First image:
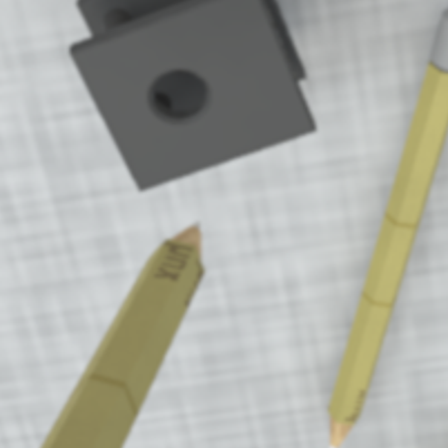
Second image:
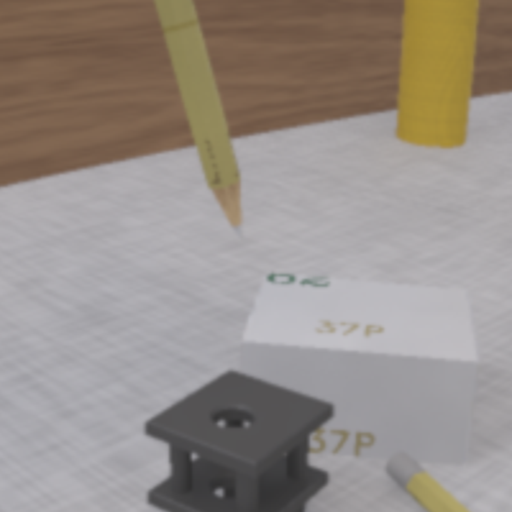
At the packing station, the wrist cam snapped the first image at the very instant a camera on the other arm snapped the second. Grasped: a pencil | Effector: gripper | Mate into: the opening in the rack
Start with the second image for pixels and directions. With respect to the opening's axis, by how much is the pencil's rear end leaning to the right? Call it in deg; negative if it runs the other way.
-16.7
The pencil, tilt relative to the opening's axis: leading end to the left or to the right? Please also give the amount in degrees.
Right, 16.7 degrees
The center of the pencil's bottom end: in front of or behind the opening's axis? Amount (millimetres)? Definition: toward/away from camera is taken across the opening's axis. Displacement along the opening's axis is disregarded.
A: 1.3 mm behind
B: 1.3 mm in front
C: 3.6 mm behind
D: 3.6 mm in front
C
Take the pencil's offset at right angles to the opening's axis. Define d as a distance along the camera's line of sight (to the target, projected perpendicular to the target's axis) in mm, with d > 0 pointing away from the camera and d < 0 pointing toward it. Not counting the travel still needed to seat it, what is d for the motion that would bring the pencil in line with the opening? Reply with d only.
-3.6
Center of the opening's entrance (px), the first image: [179, 97]
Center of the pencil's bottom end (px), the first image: [198, 223]
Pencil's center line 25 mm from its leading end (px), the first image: [152, 312]
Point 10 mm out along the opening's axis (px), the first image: [179, 128]
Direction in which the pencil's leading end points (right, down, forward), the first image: [0.27, -0.32, 0.91]
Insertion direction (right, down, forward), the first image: [0.03, -0.49, 0.87]
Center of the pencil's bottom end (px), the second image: [240, 238]
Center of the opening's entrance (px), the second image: [233, 415]
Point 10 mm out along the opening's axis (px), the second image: [234, 374]
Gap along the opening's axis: 39.6 mm
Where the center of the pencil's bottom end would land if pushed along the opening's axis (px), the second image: [235, 407]
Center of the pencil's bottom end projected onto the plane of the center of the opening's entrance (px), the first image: [193, 82]
